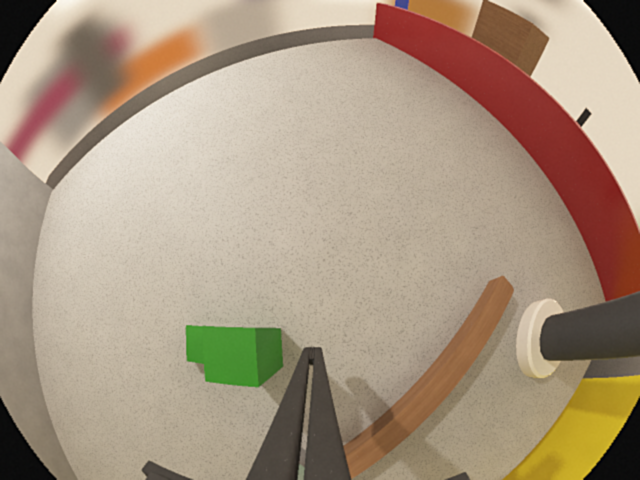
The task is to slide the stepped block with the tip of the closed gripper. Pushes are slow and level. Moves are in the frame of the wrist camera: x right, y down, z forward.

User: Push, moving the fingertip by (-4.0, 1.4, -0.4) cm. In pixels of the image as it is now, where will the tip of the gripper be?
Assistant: (254, 366)

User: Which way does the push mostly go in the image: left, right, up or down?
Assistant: left

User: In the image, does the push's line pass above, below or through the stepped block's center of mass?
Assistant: Below it

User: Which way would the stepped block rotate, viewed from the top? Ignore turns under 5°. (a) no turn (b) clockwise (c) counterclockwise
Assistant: b

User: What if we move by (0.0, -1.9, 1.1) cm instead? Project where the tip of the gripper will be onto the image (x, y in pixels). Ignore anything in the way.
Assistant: (313, 318)
